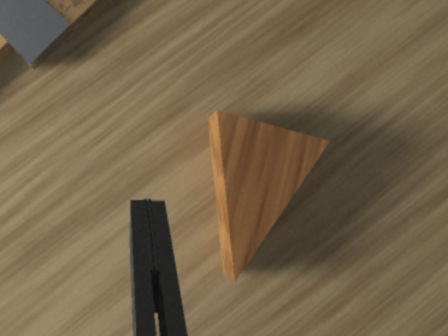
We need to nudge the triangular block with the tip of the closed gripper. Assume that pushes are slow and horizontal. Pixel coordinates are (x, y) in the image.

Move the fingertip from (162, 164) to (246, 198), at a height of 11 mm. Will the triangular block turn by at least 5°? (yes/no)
yes
